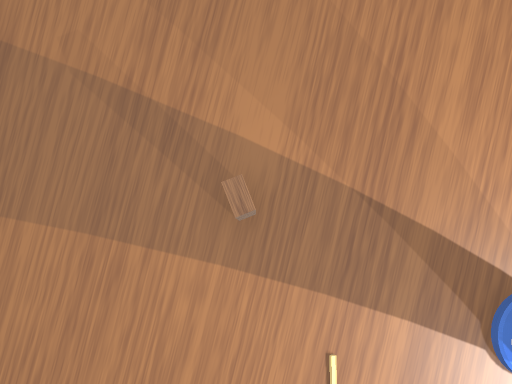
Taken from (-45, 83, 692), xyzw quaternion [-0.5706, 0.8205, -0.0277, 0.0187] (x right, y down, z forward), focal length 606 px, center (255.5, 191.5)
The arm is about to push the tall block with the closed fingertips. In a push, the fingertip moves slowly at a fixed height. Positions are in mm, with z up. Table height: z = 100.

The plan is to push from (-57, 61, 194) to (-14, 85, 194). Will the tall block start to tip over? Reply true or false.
true
